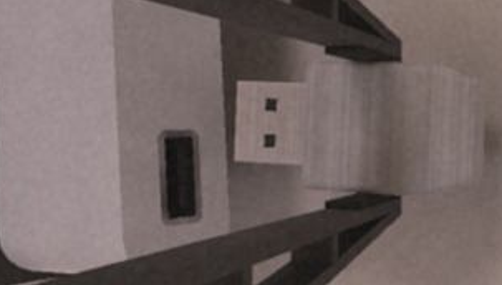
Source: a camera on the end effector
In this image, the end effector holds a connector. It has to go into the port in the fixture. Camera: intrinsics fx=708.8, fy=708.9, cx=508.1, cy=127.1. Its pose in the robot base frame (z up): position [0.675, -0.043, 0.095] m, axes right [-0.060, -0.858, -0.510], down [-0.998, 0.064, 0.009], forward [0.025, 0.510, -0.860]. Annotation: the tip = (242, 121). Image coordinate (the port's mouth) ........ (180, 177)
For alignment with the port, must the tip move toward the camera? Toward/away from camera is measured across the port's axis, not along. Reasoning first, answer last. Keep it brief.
Tip at (242, 121), port at (180, 177)
Gap along the axis ≈ 8.3 mm
Pushed straight in, it lands at (207, 124)
Its miss has a component of 30.7 px away from the camera
Scale that way ≈ 5.81 px/mm
Offset = 30.7 / 5.81 = 5.3 mm
So: yes

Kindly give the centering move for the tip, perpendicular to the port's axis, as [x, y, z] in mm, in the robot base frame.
[-7.8, 0.0, 5.0]

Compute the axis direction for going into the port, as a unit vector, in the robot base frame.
[0.00, 1.00, 0.00]

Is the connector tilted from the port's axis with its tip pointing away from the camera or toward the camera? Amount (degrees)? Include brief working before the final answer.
If it were straight, the connector would be seen about 39° from end-on
It's seen about 60° from end-on
Its rear end leans 60 - 39 = 21° away from the camera, so its tip points toward the camera
So: toward, 21°

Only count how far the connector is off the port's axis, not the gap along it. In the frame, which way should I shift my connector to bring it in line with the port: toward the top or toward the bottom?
bottom

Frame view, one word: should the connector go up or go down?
down

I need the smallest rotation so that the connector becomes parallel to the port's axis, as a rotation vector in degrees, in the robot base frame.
[-21, 0, 6]
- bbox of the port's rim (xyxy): [163, 136, 196, 219]
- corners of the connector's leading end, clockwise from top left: (236, 80), (252, 82), (249, 160), (232, 161)
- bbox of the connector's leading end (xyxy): [232, 80, 252, 161]
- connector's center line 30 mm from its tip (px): (435, 130)
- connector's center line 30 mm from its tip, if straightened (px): (397, 105)
